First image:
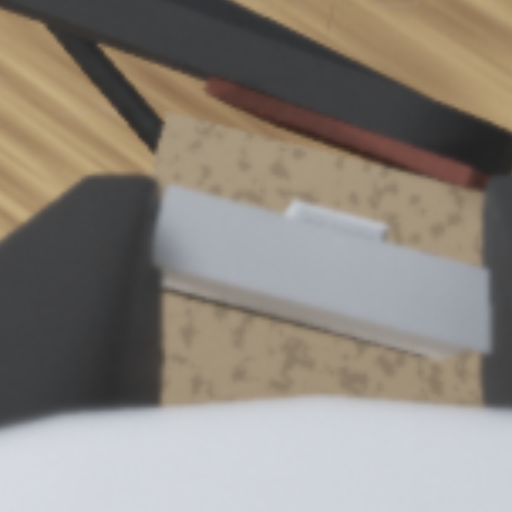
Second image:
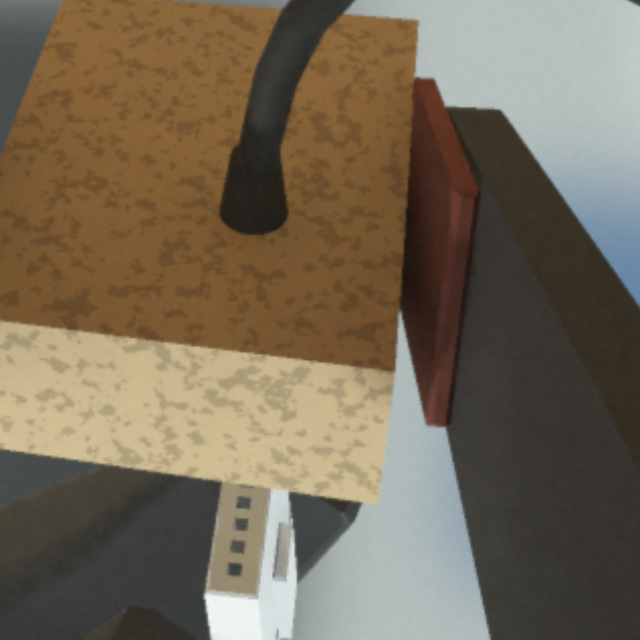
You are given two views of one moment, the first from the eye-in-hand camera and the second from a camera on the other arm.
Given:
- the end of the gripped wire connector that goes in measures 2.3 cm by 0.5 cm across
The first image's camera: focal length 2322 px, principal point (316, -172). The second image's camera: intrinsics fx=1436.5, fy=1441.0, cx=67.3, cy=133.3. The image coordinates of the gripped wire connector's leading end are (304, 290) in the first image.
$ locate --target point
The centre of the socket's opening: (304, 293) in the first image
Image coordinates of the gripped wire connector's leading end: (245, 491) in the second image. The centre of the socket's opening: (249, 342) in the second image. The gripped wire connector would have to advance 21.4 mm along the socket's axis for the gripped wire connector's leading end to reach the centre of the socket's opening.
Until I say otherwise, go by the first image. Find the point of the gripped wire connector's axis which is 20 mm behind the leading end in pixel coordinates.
(326, 269)
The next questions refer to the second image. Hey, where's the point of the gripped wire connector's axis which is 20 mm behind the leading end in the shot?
(257, 601)
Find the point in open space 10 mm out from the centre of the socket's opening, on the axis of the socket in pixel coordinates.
(246, 414)
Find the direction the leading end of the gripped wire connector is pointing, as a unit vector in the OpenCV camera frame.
[-0.14, -0.75, -0.64]
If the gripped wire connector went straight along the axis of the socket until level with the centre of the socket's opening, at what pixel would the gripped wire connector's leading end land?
(250, 345)
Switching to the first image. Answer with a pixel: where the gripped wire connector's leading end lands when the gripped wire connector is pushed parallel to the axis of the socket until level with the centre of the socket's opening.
(300, 290)
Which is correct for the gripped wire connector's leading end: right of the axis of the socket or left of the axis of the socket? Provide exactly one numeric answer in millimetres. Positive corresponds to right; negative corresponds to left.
-0.3
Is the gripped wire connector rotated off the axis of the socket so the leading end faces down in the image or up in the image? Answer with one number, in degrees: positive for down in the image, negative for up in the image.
4
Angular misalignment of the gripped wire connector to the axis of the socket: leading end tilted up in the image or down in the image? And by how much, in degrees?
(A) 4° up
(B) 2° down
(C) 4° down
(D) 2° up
C
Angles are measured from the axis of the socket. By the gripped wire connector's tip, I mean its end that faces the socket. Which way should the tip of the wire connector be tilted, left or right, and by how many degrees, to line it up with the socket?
Right, 3 degrees
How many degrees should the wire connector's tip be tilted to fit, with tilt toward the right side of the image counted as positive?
3°
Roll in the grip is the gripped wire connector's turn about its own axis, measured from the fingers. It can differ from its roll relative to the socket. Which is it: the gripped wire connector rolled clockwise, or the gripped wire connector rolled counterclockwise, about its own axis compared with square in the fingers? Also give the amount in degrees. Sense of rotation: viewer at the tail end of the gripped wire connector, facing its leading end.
Clockwise, 14°
